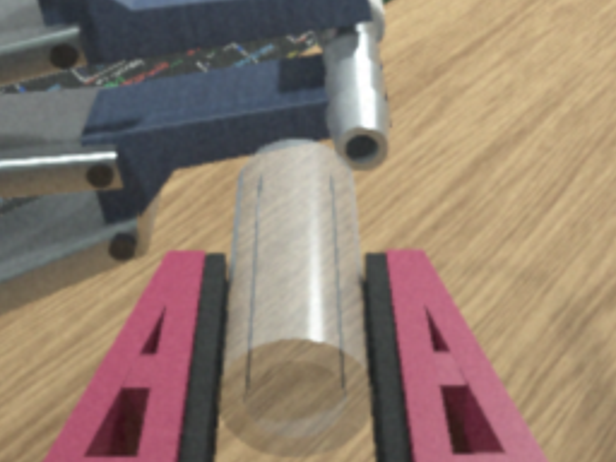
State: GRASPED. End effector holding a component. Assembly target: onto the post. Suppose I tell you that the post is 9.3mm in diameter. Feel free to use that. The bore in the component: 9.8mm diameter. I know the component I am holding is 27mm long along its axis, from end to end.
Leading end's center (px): (295, 187)
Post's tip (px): (361, 149)
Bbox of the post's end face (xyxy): [335, 126, 388, 171]
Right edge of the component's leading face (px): (354, 184)
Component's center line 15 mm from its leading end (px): (295, 289)
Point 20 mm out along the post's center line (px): (375, 274)
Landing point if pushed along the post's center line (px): (295, 150)
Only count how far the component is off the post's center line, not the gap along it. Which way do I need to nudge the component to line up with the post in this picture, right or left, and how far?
Right, 9 mm
